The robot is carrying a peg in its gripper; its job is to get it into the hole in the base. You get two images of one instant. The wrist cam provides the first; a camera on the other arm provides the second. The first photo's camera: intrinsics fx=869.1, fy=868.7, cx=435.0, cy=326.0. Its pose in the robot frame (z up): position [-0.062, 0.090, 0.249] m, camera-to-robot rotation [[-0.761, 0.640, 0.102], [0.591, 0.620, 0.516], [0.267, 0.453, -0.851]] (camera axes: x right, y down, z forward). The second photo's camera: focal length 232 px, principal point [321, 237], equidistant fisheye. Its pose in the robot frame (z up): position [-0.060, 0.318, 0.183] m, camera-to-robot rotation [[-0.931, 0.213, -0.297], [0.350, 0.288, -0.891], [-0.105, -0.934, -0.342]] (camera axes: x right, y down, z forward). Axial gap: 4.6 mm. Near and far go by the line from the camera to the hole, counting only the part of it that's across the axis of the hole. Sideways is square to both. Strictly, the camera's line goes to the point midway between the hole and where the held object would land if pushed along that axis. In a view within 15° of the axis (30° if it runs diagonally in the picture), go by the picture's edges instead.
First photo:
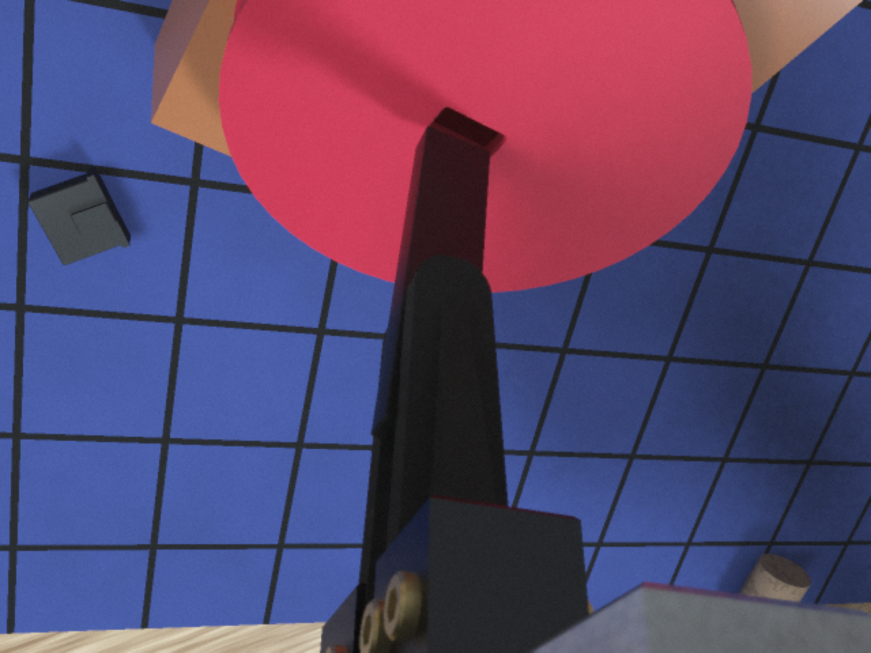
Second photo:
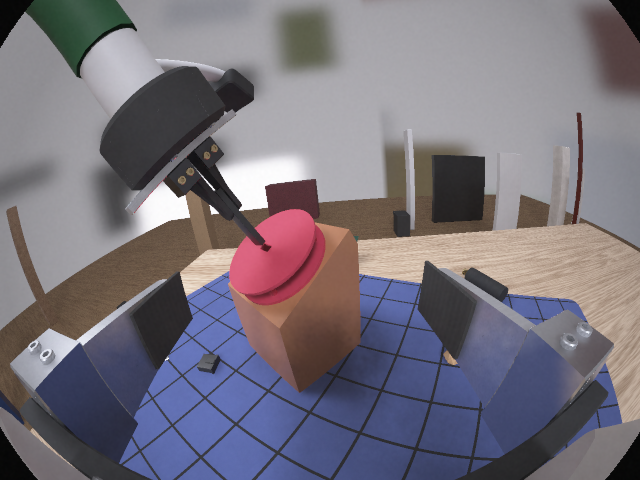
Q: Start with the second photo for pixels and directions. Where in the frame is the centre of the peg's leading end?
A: [260, 243]
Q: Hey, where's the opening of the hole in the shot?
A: [265, 247]
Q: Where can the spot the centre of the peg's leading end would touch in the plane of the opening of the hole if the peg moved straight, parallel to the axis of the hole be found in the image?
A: [264, 246]
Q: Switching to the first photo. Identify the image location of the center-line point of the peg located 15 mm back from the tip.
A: [446, 213]
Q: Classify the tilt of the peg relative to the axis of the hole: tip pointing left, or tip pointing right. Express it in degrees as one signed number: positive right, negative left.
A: +4
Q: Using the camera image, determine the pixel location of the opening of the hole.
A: [466, 134]
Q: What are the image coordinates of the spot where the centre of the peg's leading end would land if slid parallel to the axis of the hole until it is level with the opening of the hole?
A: [453, 128]
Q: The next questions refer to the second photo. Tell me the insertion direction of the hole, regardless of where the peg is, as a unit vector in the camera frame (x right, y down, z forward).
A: [0.46, 0.64, 0.62]
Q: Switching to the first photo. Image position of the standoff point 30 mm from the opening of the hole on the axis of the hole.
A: [468, 283]
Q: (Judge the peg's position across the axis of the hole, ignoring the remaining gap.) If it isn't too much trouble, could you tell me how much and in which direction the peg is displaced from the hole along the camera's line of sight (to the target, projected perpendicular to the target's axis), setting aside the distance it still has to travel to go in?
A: 1 mm toward the camera
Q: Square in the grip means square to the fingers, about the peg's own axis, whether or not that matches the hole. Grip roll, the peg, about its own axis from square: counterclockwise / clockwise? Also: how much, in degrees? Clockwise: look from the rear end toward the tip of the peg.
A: clockwise, 5°
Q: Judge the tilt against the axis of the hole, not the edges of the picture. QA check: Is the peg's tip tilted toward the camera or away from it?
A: The tip is tilted 7° away from the camera.
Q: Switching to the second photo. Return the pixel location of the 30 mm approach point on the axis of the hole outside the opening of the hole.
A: [241, 221]
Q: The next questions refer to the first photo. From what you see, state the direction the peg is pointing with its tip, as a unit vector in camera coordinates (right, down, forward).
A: [0.08, -0.75, 0.66]
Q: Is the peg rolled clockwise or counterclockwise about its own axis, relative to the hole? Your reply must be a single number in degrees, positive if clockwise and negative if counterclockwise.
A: -8
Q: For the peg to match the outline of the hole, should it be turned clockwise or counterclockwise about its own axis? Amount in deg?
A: clockwise, 8°
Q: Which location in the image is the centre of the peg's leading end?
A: [453, 149]
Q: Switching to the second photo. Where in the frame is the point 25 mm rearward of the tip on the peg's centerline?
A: [240, 220]
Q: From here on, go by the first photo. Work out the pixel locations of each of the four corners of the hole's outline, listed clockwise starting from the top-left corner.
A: [446, 107], [505, 137], [485, 159], [427, 130]
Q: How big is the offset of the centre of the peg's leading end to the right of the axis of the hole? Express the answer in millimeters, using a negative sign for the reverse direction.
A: -2
